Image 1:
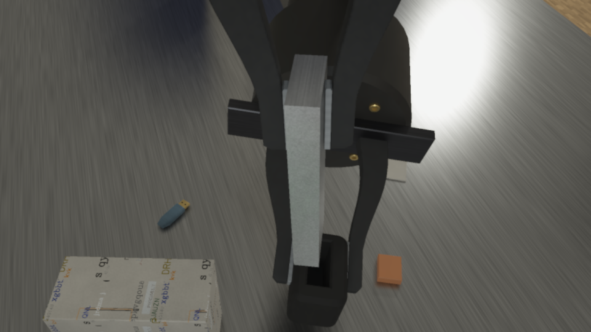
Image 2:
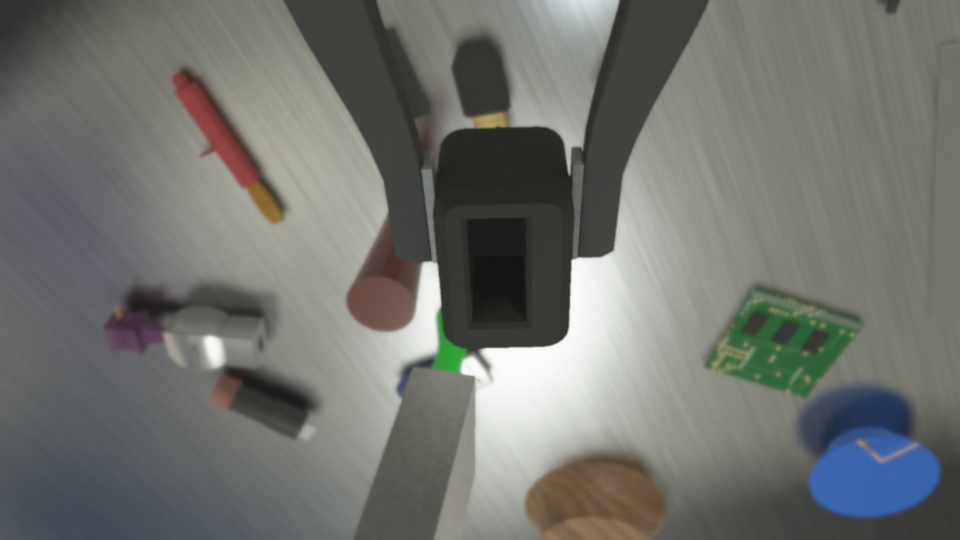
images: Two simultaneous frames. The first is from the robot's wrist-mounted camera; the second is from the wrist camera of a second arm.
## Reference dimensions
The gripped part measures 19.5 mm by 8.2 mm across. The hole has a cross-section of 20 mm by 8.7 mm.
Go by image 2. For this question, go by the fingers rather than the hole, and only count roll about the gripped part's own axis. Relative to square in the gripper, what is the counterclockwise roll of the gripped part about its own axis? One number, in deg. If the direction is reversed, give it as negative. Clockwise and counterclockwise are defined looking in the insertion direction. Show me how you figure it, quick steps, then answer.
Across its tip, its midline runs from [416, 418] to [475, 427]
Square in the fingers, that would run from [416, 421] to [475, 424]
So it's rolled about 7° clockwise
Answer: -7
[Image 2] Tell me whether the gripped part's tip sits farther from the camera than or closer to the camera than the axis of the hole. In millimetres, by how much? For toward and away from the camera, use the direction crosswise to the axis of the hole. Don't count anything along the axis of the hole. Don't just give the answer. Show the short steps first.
Image 2: tip at [445, 422], hole at [498, 275]
Image 1: tip at [309, 240], hole at [319, 261]
Let g be the gap along the axis, d the offset away from image 2's camera, and s the offset to the right in image 2
s ≈ -6.9 mm
In image 2 it looks 19.7 mm out along the axis: 0.61 g + 0.79 d + 0.04 s = 19.7
In image 1 it looks 5.4 mm out along the axis: 0.53 g - 0.84 d + 0.15 s = 5.4
Solving: g = 23.5 mm, d = 7.2 mm
Answer: 7.2 mm farther
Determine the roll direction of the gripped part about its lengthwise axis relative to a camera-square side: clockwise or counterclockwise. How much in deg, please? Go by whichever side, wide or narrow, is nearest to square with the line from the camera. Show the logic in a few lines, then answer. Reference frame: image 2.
Across its tip, its midline runs from [416, 418] to [475, 427]
Square to the camera, that would run from [416, 414] to [475, 431]
So it's rolled about 11° counterclockwise
Answer: 11 degrees counterclockwise
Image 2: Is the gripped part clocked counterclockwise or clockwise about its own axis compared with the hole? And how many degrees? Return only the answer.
3 degrees clockwise
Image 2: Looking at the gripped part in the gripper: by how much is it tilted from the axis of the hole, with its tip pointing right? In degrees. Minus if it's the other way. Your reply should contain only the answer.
10
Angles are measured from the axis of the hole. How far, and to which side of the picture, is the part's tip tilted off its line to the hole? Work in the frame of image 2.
10° to the right
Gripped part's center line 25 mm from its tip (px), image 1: [308, 195]
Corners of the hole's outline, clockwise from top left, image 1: [310, 238], [331, 241], [329, 286], [306, 283]
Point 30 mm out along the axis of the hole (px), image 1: [334, 217]
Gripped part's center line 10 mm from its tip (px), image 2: [428, 482]
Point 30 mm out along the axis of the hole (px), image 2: [499, 425]
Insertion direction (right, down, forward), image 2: [0.01, -0.60, 0.80]
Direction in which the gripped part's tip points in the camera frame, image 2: [0.18, -0.60, 0.78]
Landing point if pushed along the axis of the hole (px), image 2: [452, 310]
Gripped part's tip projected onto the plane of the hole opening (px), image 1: [299, 274]
